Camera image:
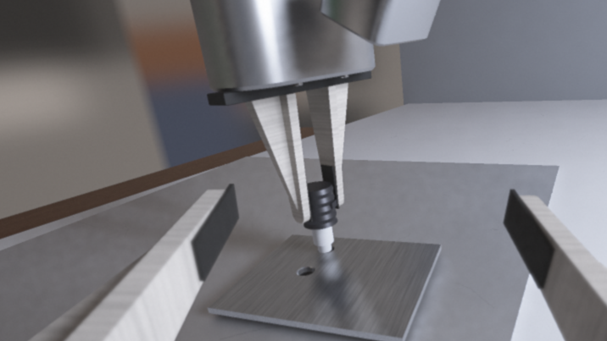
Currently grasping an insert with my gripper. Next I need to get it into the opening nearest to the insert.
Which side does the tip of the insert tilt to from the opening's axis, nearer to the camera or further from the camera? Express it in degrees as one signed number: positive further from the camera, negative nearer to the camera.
0.0
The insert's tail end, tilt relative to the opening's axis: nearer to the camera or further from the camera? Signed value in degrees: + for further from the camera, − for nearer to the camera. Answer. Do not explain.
0.0
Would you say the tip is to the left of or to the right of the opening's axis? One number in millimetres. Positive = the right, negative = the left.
-0.9
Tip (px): [325, 249]
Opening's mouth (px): [326, 249]
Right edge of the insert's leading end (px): [331, 248]
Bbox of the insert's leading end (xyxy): [318, 247, 331, 253]
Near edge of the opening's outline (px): [326, 252]
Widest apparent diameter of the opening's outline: 15 px
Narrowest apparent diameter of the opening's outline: 7 px
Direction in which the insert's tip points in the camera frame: [0.11, 0.93, 0.34]
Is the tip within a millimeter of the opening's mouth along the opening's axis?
Yes
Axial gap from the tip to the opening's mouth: 0.2 mm
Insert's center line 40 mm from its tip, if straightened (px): [316, 193]
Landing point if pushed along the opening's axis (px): [325, 250]
